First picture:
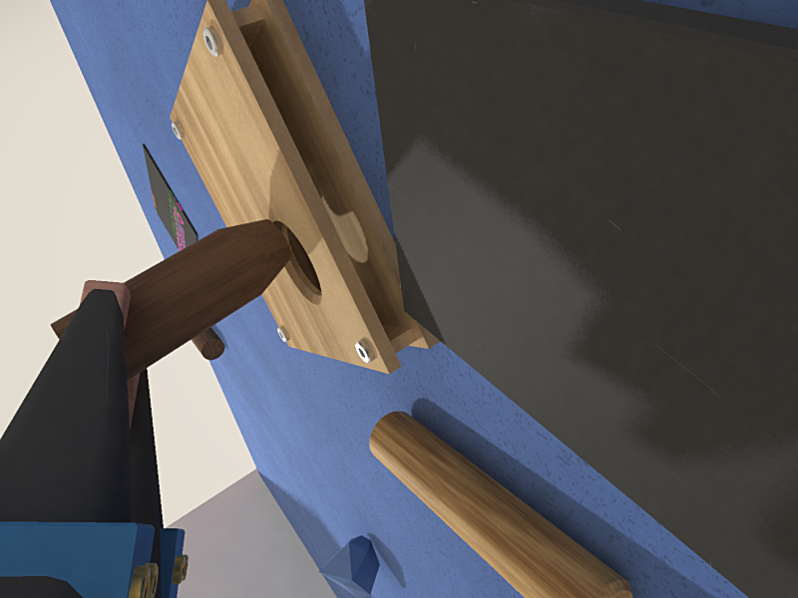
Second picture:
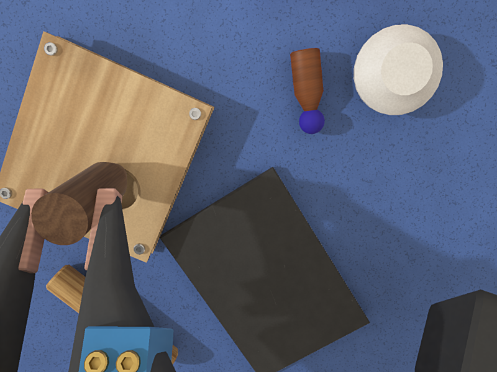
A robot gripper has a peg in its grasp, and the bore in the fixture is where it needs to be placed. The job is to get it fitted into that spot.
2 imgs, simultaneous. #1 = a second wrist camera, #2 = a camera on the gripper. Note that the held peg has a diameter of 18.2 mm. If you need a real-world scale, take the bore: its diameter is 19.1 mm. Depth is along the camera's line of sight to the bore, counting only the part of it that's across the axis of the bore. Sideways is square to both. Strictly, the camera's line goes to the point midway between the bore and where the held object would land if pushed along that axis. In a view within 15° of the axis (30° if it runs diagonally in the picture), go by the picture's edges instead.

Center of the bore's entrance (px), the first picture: x=296, y=263
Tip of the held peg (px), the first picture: x=277, y=239
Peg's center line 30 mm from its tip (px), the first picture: x=166, y=306
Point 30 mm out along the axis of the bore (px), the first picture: x=179, y=323
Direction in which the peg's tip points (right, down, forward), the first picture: [0.75, -0.53, 0.40]
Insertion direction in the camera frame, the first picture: [0.80, -0.46, 0.38]
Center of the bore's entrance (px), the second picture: x=116, y=191
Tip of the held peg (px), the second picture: x=114, y=175
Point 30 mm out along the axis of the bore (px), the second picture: x=88, y=209
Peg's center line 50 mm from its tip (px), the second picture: x=60, y=219
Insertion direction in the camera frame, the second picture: [0.02, -0.21, 0.98]
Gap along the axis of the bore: 1 mm
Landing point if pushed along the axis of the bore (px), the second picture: x=115, y=174
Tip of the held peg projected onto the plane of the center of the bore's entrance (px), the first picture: x=279, y=238
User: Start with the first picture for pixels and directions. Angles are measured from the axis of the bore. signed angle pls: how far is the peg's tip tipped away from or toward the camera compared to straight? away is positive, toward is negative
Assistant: +2°
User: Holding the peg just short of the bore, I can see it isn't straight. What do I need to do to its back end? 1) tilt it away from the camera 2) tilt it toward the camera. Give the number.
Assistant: 1
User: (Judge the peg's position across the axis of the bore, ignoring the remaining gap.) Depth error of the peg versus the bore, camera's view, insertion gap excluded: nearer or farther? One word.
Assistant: farther
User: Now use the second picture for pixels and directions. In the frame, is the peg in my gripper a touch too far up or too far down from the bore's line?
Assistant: up
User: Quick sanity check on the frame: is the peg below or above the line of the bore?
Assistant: Above
